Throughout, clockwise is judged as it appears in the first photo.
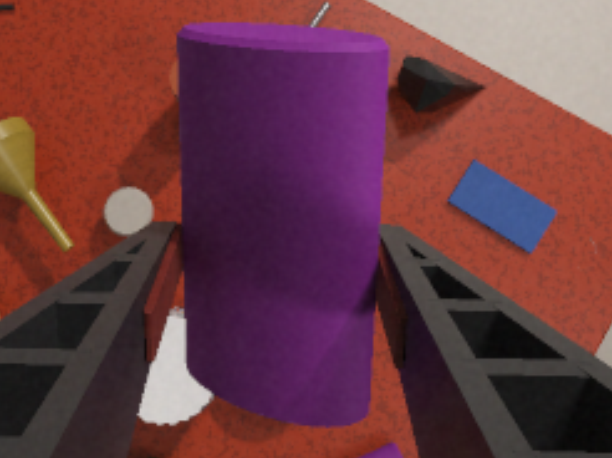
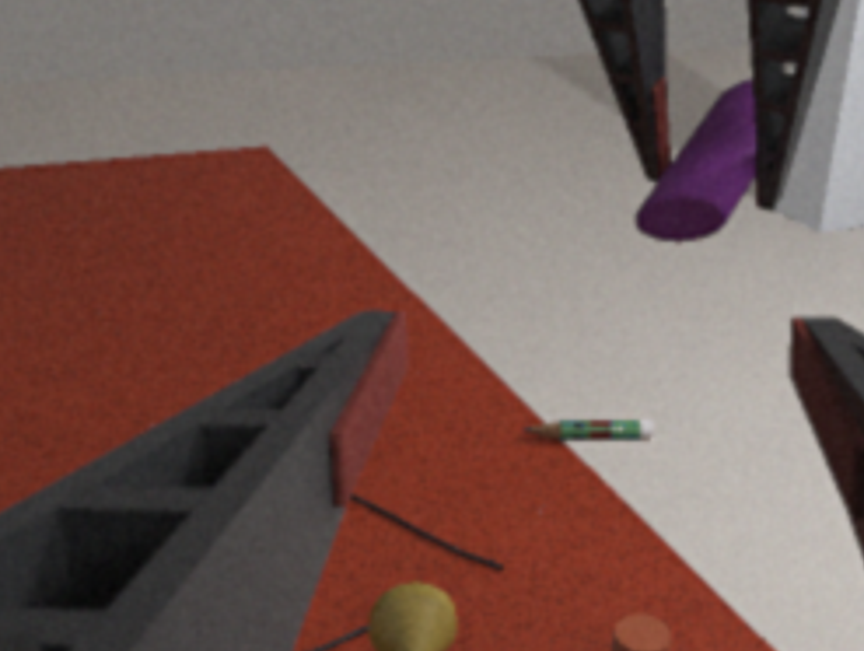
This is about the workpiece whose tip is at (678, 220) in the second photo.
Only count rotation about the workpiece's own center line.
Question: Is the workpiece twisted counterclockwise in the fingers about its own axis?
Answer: No

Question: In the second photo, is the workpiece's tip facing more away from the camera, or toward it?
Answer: Toward

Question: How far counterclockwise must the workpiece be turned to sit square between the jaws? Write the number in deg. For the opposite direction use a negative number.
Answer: 30
